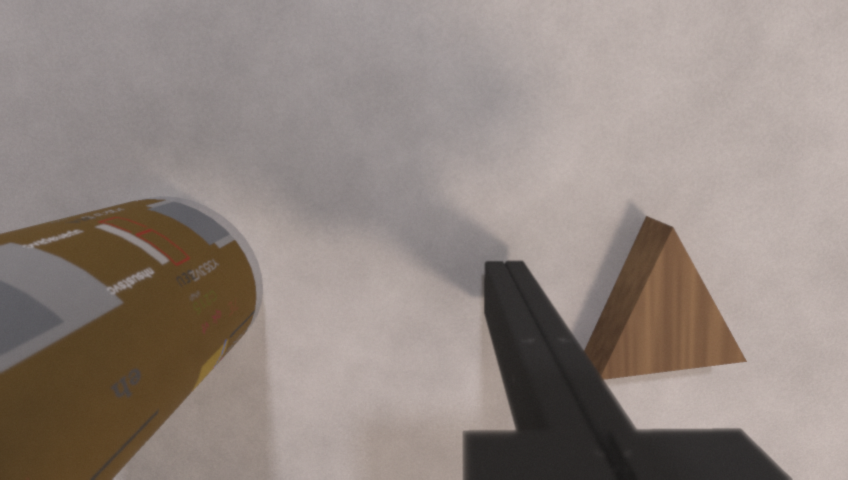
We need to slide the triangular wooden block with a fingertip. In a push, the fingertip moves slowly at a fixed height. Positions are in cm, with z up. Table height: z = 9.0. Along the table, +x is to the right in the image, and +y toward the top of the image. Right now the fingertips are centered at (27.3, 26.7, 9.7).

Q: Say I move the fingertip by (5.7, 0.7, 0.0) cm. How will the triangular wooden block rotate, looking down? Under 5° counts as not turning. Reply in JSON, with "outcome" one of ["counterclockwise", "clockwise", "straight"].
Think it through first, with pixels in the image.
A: The push goes from (503, 287) to (707, 265).
In the image, it goes mostly right.
The center of mass is at (659, 315).
The push's line passes above the center of mass.
Pushing right, above the center of mass, turns it clockwise.
Answer: {"outcome": "clockwise"}

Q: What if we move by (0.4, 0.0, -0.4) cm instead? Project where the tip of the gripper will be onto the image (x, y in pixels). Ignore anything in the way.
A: (515, 282)
